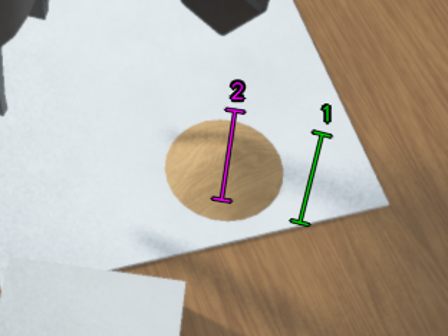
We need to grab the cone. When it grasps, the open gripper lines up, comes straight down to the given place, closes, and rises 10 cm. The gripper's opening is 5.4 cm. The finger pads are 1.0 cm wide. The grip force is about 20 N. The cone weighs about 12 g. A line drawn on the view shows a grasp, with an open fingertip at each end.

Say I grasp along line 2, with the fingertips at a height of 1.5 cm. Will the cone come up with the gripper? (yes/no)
no
